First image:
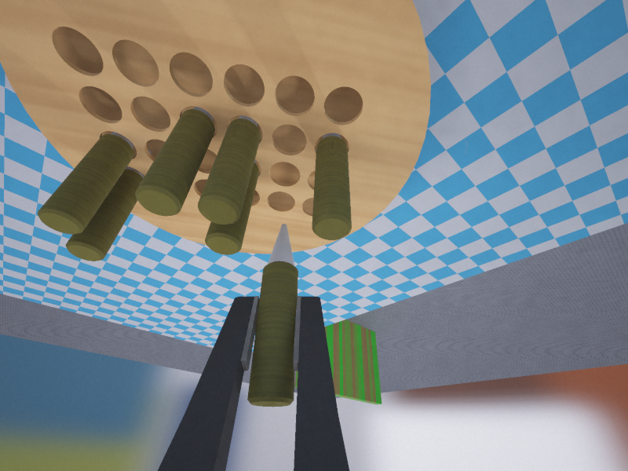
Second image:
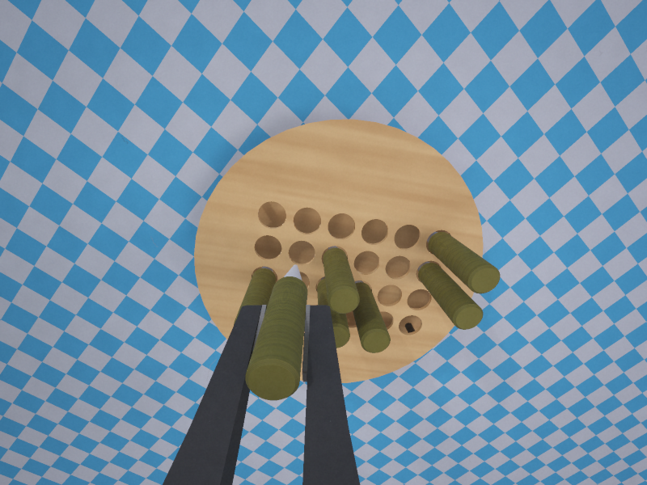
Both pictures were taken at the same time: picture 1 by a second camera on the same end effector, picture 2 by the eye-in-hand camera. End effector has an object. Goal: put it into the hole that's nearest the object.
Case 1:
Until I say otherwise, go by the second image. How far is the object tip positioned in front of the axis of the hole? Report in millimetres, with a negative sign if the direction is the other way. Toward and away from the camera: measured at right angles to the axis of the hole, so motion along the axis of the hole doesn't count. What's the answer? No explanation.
+4
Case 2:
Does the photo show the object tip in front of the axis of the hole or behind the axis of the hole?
in front
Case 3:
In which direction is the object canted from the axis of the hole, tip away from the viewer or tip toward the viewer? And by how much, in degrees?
0.0°
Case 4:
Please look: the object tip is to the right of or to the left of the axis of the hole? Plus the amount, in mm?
3 mm left
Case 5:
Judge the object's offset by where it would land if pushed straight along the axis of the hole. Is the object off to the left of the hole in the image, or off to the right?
It's off to the left.
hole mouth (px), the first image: (284, 174)
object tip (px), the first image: (284, 225)
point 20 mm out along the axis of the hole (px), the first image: (279, 205)
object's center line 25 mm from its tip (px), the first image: (280, 277)
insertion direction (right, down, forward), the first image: [0.04, -0.80, 0.60]
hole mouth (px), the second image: (301, 253)
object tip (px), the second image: (295, 266)
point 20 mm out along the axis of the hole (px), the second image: (300, 269)
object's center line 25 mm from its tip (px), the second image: (289, 295)
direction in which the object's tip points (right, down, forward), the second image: [0.00, -0.37, 0.93]
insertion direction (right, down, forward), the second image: [-0.04, -0.37, 0.93]
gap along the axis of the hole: 27 mm
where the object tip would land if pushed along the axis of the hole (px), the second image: (297, 245)
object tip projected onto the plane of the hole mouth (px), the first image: (290, 182)
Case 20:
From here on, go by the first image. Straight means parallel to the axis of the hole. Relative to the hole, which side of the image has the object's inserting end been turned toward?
Left
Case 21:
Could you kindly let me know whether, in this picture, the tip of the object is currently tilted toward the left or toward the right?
The tip is tilted toward the left.
